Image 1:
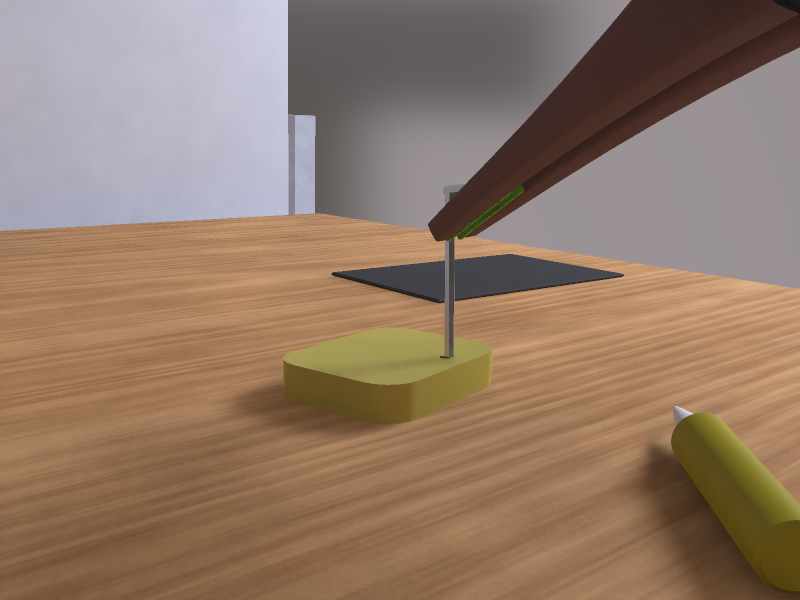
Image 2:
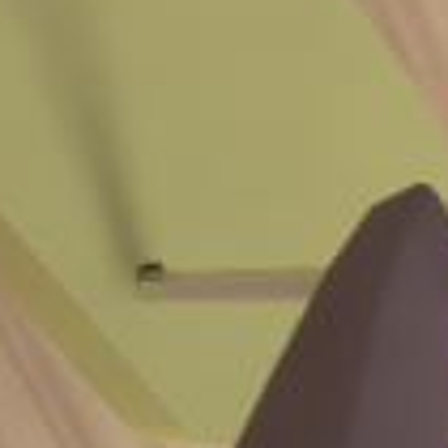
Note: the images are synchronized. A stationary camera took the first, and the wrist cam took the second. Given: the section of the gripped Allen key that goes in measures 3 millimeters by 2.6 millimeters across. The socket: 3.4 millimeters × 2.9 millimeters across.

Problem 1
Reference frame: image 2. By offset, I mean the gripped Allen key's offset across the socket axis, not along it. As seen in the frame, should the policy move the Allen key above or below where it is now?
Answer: Above

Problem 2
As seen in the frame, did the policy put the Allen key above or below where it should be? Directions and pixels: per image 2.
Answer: Below

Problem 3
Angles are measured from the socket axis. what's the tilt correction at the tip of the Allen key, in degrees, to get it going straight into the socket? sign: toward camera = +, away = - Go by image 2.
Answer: -10°

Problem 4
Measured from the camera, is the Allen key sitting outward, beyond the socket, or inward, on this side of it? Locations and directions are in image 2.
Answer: Inward
